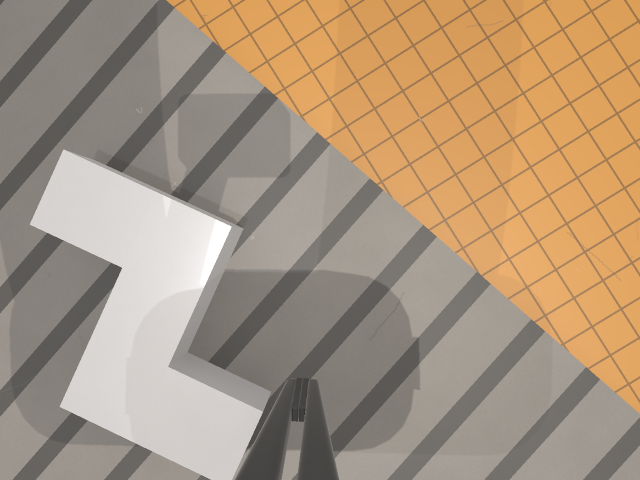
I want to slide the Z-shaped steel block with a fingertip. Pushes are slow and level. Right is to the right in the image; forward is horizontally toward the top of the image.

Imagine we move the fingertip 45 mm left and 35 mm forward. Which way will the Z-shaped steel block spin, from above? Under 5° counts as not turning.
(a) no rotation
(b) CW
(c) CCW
c

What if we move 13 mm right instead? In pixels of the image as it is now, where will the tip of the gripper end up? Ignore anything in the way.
(342, 384)

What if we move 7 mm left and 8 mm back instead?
(281, 407)
